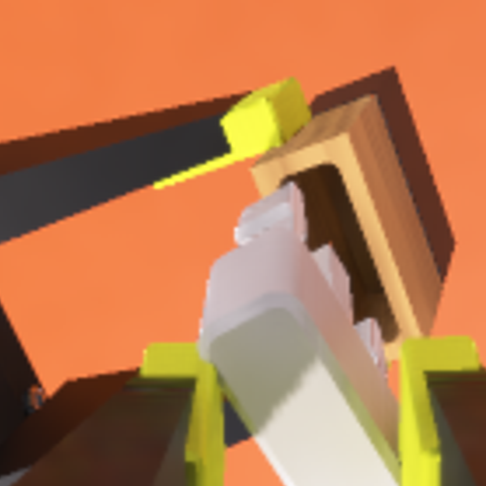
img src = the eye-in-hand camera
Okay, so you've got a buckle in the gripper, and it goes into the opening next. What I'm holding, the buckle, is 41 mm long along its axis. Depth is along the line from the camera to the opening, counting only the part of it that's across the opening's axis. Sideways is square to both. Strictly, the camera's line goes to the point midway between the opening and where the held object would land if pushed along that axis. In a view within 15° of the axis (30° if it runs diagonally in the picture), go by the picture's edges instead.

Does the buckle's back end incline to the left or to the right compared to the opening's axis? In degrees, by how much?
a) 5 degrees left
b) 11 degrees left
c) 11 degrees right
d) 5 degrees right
c

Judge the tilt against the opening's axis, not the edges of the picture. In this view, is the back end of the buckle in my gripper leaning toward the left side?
No

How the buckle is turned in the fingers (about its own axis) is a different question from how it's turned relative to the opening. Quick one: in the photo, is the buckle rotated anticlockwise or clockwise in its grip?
It's rotated anticlockwise in its grip.

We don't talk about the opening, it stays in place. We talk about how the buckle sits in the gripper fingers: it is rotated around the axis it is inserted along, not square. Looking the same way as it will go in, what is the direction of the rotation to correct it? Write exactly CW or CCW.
CW

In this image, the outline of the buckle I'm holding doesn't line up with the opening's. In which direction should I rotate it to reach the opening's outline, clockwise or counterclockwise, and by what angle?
Clockwise, 8°.

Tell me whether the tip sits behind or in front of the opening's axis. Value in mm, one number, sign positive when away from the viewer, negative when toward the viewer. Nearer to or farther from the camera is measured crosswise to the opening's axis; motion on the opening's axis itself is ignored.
-2

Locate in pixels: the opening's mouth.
(340, 261)

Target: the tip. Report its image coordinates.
(313, 272)

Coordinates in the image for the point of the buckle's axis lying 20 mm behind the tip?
(315, 342)

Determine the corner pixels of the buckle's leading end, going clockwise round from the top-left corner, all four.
(241, 210), (293, 180), (381, 332), (330, 358)

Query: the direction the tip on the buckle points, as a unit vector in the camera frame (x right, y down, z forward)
[0.02, -0.49, 0.87]

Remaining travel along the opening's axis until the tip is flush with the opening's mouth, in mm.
14 mm

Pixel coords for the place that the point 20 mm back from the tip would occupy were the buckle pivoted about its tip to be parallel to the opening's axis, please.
(277, 336)

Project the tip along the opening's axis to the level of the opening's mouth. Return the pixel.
(332, 237)
